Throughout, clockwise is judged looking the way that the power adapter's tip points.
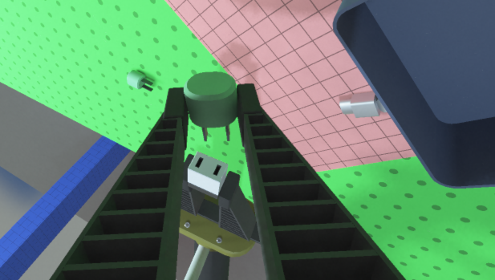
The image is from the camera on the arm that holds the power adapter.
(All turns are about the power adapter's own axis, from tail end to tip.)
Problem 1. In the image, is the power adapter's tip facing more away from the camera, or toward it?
away
